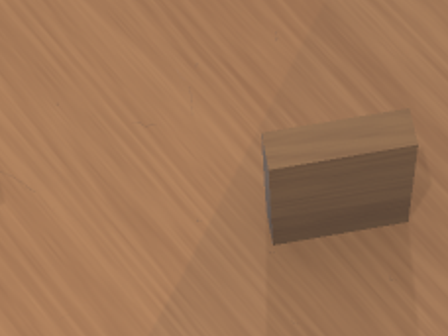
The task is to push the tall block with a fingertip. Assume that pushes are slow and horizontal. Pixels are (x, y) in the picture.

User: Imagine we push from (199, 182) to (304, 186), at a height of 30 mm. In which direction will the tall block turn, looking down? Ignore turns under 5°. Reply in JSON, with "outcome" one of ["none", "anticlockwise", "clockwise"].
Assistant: {"outcome": "none"}
